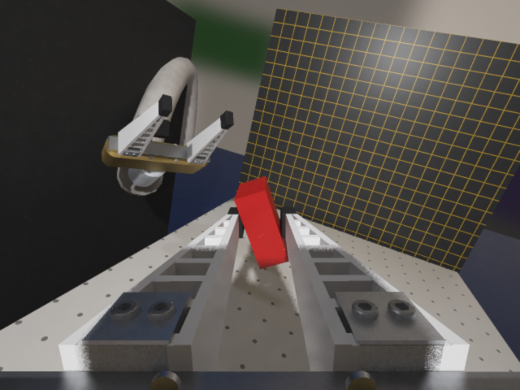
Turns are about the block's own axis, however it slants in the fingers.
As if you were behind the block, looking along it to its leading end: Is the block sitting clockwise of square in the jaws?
no

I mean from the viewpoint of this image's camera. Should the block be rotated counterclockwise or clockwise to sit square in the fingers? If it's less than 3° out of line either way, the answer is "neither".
clockwise

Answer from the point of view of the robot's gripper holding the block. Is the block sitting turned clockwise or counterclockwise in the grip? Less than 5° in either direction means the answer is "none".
counterclockwise

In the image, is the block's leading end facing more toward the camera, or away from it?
away
